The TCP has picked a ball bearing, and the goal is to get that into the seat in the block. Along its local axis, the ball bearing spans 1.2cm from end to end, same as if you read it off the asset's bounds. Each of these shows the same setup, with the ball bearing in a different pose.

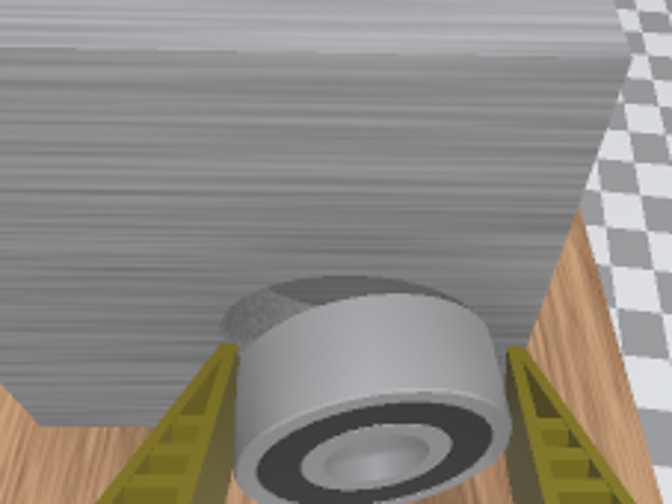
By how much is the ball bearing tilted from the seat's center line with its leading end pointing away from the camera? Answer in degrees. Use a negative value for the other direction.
6
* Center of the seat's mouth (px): x=352, y=337
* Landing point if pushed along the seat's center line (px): x=367, y=341

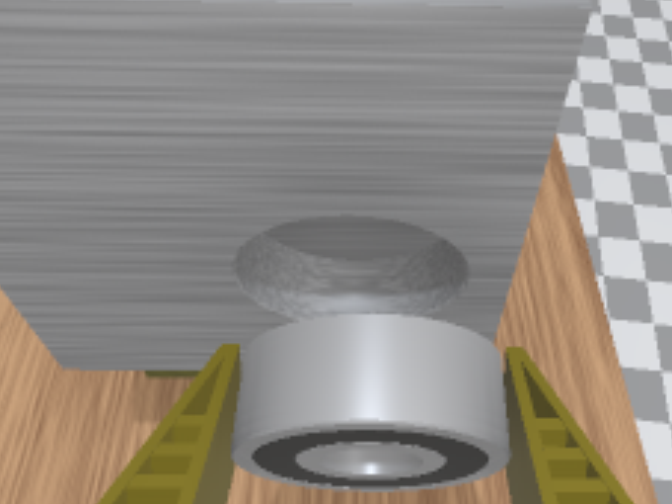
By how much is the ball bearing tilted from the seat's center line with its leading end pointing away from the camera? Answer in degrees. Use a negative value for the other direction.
-2
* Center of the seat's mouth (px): x=351, y=277
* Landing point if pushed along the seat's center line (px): x=375, y=269

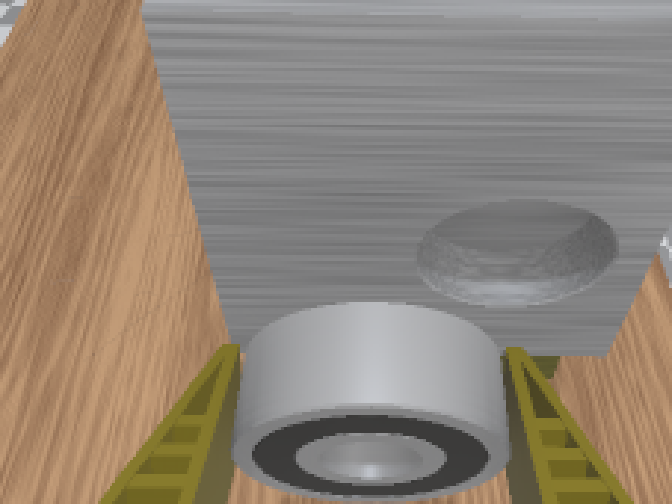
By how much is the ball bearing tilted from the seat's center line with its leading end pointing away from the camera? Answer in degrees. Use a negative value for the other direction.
0
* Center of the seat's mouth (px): x=515, y=258
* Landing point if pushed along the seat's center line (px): x=376, y=205

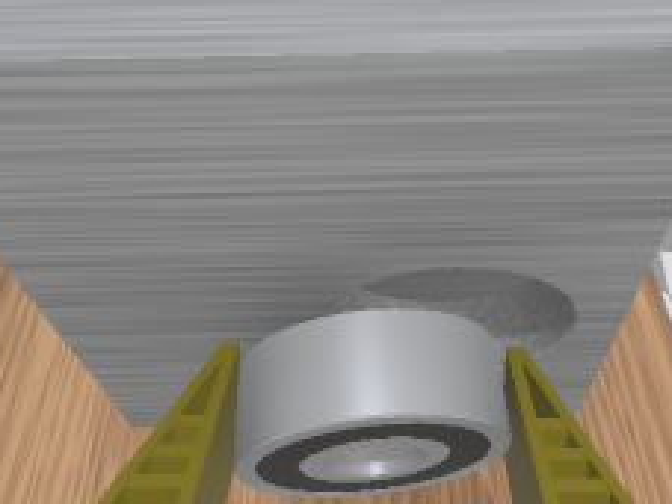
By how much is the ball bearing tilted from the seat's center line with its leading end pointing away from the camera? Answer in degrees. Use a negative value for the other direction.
-1
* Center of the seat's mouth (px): x=449, y=327
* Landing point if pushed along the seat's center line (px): x=369, y=327

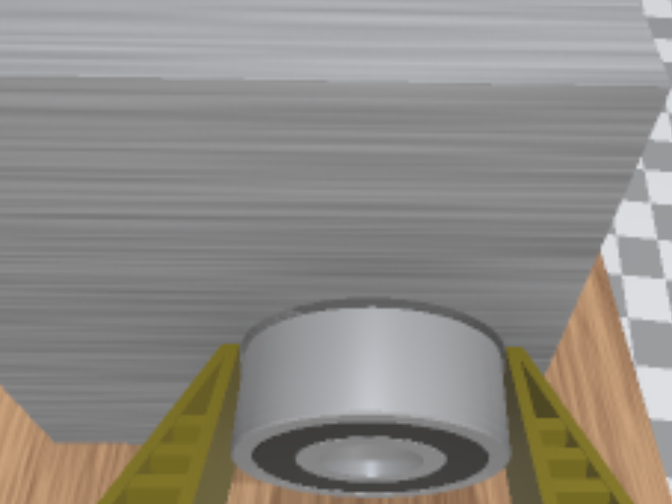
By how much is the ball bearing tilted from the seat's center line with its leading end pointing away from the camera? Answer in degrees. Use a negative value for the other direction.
0
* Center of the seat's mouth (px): x=373, y=357
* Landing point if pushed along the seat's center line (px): x=373, y=357

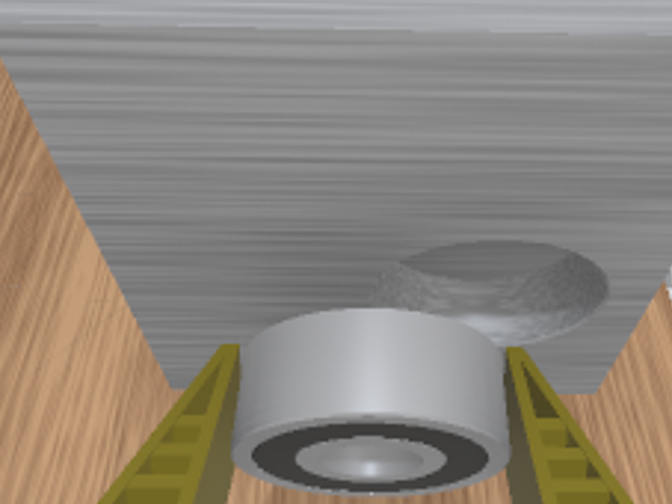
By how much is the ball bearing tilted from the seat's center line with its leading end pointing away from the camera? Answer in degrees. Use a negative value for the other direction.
0
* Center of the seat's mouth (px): x=488, y=299
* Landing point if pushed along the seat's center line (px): x=374, y=287

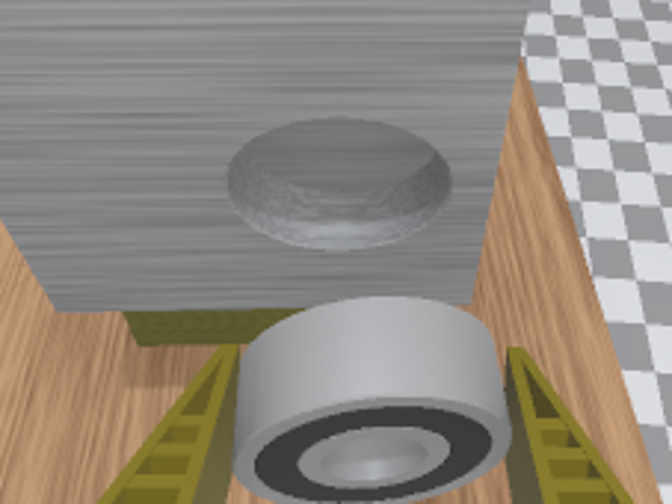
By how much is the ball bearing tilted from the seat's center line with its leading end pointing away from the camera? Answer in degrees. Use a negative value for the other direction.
3
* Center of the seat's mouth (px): x=339, y=190
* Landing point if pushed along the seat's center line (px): x=368, y=206

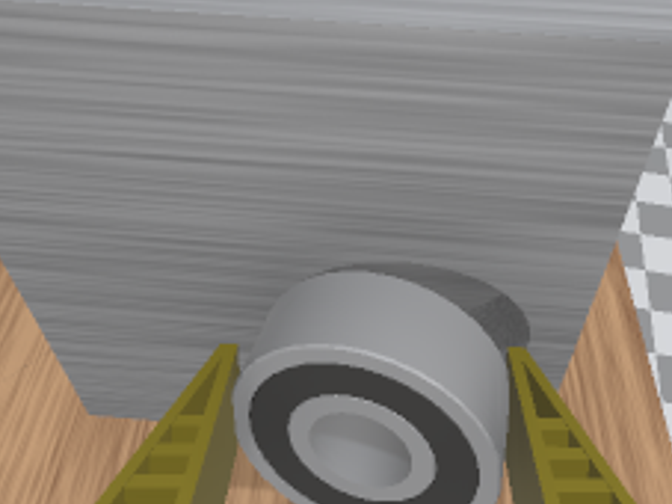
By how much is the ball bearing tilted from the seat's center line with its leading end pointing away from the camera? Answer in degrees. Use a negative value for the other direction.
13
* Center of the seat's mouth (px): x=402, y=332
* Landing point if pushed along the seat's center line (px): x=386, y=331
